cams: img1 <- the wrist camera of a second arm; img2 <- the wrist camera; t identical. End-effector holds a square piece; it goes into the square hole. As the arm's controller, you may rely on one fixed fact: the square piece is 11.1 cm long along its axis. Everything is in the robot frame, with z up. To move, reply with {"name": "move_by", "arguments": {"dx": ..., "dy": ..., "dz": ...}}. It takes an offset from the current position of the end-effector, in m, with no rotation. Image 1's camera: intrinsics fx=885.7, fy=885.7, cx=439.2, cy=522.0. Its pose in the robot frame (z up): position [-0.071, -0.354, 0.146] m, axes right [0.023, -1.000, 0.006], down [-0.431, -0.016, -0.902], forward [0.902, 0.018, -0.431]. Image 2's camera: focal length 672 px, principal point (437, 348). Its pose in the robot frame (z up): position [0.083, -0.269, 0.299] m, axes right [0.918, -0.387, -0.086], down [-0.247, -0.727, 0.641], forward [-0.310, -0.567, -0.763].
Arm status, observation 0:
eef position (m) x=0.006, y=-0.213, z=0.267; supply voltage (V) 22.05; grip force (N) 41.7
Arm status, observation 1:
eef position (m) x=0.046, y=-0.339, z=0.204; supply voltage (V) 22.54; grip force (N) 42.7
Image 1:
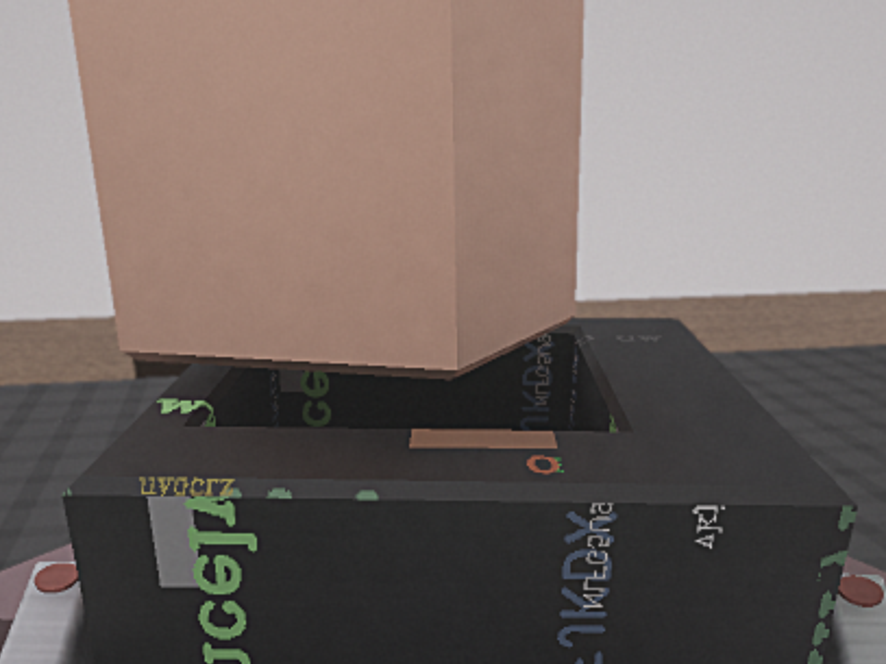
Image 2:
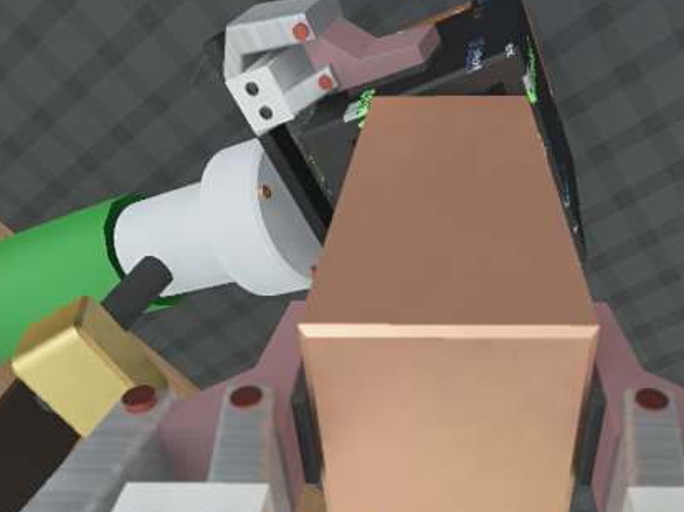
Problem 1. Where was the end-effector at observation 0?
x=0.006, y=-0.213, z=0.267

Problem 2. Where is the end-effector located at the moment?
x=0.046, y=-0.339, z=0.204
